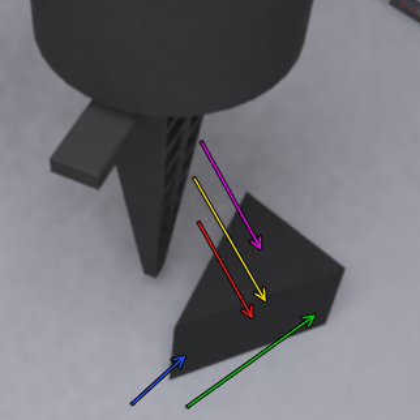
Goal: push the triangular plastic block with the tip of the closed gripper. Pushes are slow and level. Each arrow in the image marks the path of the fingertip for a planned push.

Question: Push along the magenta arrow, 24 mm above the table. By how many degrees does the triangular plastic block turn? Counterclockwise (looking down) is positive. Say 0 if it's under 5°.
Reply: -25

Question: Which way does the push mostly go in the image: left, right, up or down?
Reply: down

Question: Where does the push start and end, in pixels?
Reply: From (201, 142) to (260, 248)
